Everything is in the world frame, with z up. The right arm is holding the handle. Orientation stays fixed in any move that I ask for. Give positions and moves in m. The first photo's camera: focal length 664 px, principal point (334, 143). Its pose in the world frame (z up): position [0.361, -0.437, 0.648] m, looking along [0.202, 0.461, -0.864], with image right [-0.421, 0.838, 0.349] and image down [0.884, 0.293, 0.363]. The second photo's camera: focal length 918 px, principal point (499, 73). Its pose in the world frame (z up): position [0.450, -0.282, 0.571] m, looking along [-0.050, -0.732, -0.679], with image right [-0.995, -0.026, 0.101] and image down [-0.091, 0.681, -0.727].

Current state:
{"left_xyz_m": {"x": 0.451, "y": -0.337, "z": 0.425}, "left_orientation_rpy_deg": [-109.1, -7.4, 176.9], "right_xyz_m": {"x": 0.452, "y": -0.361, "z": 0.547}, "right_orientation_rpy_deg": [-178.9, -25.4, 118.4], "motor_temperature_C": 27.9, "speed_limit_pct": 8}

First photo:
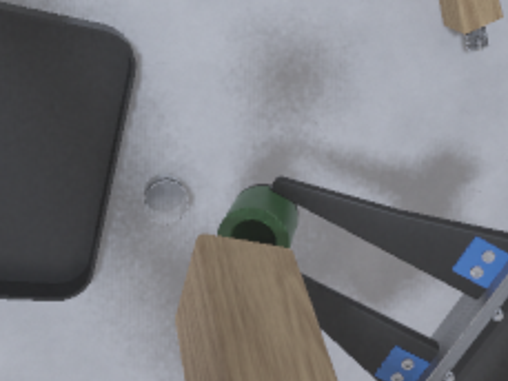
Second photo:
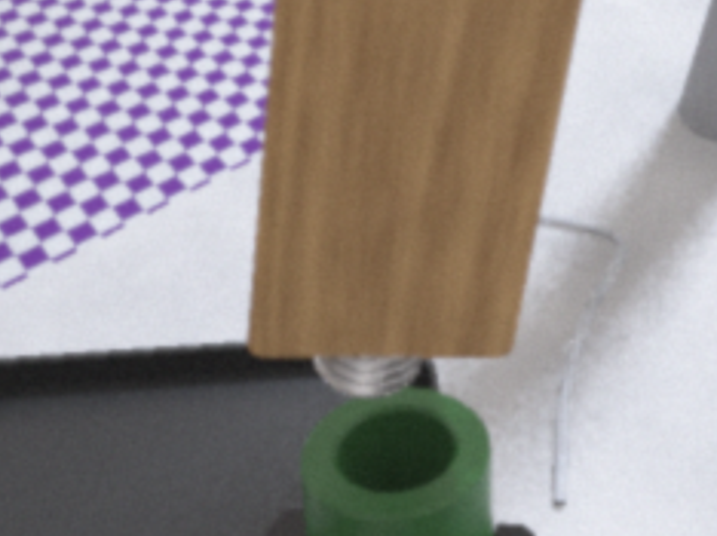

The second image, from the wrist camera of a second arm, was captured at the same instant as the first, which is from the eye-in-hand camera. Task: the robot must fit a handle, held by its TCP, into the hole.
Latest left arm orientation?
[-109.1, -7.4, 176.9]
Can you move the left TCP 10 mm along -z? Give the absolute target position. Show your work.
Now at {"x": 0.451, "y": -0.337, "z": 0.425}
Move by {"x": 0.000, "y": 0.000, "z": -0.010}
x: 0.451 + 0.000 = 0.451
y: -0.337 + 0.000 = -0.337
z: 0.425 - 0.010 = 0.415
Answer: {"x": 0.451, "y": -0.337, "z": 0.415}
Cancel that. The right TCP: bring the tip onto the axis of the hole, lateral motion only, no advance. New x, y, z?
{"x": 0.448, "y": -0.357, "z": 0.550}
